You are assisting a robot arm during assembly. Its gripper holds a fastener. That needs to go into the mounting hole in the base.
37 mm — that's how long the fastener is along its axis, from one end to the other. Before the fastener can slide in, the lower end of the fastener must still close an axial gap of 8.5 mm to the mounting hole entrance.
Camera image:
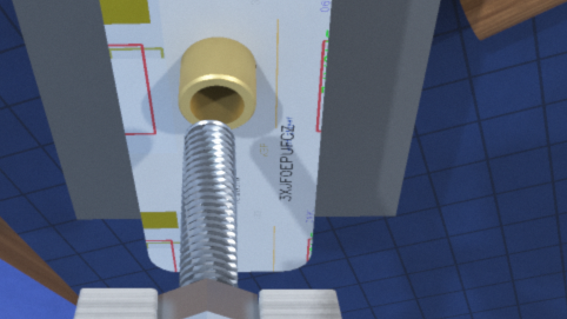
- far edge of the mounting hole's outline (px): [216, 125]
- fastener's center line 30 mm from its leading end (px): [208, 300]
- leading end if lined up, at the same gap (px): [215, 145]
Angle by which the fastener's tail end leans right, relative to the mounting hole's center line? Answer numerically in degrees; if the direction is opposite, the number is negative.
1
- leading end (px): [209, 137]
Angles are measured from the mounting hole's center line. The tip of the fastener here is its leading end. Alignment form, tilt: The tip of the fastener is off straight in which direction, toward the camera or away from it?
The tip is off straight by 3° away from the camera.
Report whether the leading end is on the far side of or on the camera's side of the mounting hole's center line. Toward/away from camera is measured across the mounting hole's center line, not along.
camera's side
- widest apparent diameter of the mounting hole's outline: 55 px
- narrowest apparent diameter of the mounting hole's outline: 39 px
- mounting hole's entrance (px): [217, 105]
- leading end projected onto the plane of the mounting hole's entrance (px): [210, 98]
